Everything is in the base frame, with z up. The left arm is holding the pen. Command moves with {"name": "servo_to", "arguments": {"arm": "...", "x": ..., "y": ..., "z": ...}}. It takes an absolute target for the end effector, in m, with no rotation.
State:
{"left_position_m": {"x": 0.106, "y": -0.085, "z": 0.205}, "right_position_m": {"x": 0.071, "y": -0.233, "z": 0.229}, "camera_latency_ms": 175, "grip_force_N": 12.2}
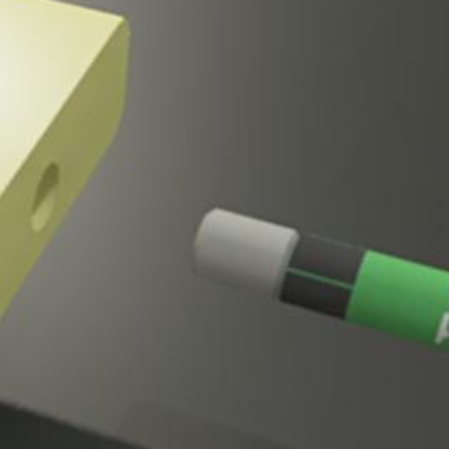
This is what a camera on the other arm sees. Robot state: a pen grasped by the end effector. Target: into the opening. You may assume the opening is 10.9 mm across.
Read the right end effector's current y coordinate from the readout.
-0.233 m
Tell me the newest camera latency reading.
175 ms
